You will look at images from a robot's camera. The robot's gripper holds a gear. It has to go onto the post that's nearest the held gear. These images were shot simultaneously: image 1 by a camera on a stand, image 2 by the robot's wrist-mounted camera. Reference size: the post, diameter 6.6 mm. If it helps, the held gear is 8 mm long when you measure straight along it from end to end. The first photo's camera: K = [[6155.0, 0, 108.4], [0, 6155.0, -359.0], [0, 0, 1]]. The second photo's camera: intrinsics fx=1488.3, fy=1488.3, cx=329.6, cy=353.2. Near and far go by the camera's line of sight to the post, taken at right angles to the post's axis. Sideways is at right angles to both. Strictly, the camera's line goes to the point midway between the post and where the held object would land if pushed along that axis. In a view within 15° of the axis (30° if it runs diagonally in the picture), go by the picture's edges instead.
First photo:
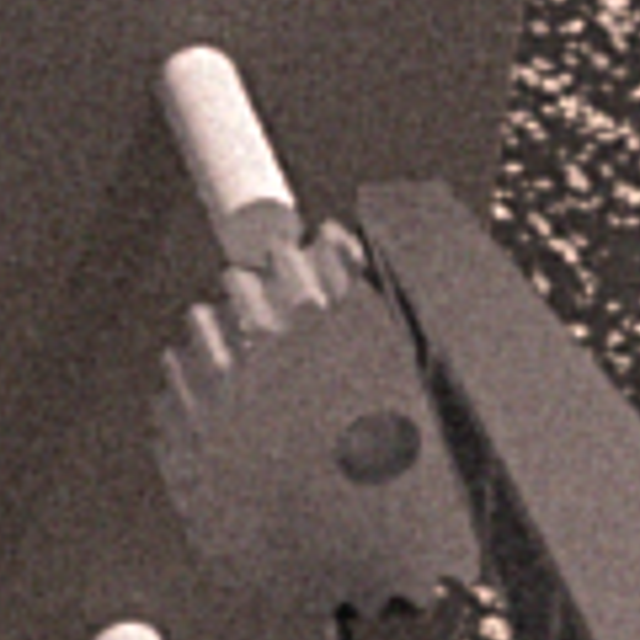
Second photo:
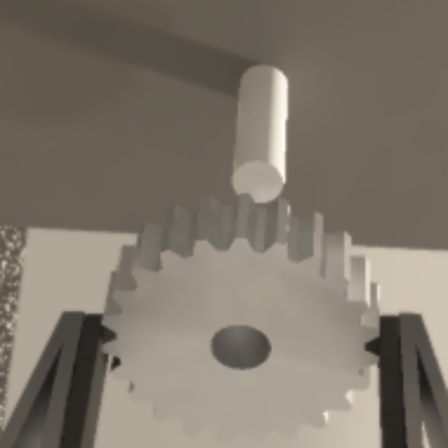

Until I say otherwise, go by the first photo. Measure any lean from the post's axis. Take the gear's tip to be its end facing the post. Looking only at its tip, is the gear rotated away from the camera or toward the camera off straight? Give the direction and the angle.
Toward the camera, 2°
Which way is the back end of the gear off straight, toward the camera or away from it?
Away from the camera, by 2°.
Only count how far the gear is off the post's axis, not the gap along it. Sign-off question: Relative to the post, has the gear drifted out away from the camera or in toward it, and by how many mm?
Out away from the camera, 1.5 mm
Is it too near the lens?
No
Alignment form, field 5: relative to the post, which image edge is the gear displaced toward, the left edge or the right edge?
Right edge
